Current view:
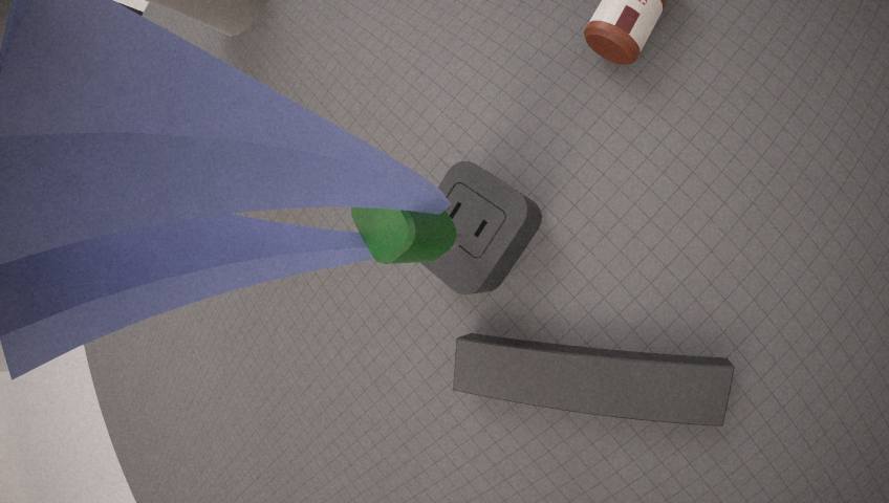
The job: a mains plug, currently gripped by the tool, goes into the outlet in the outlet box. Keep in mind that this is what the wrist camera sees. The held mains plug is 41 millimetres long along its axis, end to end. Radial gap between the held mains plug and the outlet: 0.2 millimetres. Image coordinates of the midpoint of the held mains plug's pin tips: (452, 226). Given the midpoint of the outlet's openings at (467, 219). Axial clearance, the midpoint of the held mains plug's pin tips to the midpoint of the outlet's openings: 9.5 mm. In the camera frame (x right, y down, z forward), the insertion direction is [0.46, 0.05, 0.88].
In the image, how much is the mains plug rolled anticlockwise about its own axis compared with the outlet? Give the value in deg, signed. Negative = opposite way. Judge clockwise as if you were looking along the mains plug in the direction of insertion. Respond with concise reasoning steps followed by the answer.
Across its tip, its midline runs from (442, 210) to (462, 243)
Matched to the outlet, that would run from (437, 215) to (467, 237)
So it's rolled about 21° clockwise
Answer: -21
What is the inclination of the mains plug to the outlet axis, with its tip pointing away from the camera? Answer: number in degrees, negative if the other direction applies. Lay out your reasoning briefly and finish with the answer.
If it were straight, the mains plug would be seen about 27° from end-on
It's seen about 29° from end-on
Its rear end leans 29 - 27 = 2° further from the camera, so its tip points nearer to the camera
Answer: -2
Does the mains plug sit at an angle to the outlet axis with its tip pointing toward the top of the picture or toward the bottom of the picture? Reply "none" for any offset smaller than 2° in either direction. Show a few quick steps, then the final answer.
Tip at (452, 226)
30 mm back along its center line: (402, 221)
If it were straight, that would be at (405, 215)
The difference has a component of 5.9 px toward the bottom of the picture
At about 3.49 px/mm, that's 5.9 / 3.49 = 1.7 mm
Its rear end leans asin(1.7 / 30) = 3° that way, so its tip points toward the top of the picture
Answer: up
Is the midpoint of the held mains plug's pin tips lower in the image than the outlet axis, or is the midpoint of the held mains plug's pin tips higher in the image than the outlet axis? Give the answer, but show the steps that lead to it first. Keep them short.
Tip at (452, 226), outlet at (467, 219)
Gap along the axis ≈ 9.5 mm
Pushed straight in, it lands at (463, 229)
Its miss has a component of 10.5 px toward the bottom of the picture
Scale that way ≈ 2.69 px/mm
Offset = 10.5 / 2.69 = 3.9 mm
Answer: lower
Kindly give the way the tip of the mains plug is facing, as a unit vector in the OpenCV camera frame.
[0.49, 0.00, 0.87]
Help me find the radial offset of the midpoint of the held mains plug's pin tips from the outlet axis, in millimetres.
3.9 mm
